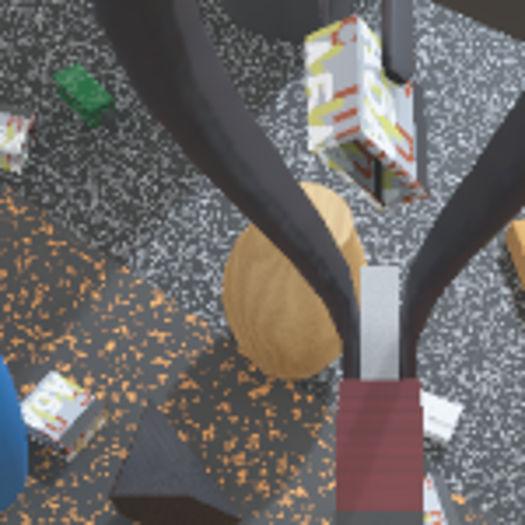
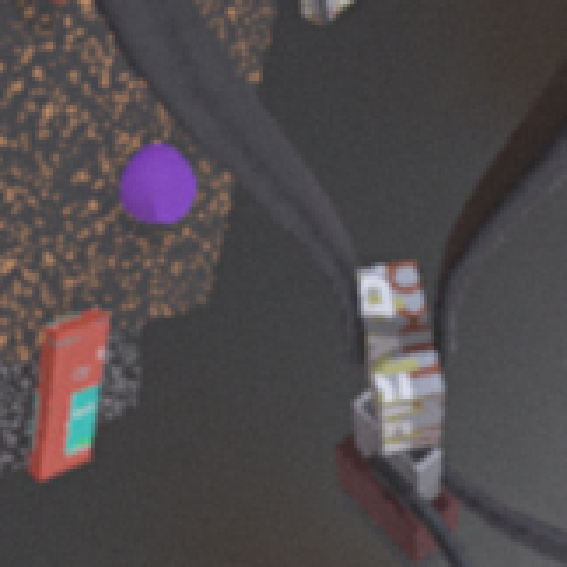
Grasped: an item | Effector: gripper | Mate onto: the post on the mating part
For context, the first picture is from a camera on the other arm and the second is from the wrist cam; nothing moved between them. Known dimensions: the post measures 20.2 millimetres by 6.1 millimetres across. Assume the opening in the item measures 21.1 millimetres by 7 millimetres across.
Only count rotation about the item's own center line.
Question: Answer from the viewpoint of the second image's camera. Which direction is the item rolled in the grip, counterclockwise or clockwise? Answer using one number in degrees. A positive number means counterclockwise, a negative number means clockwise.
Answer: 11
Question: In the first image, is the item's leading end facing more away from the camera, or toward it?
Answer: toward
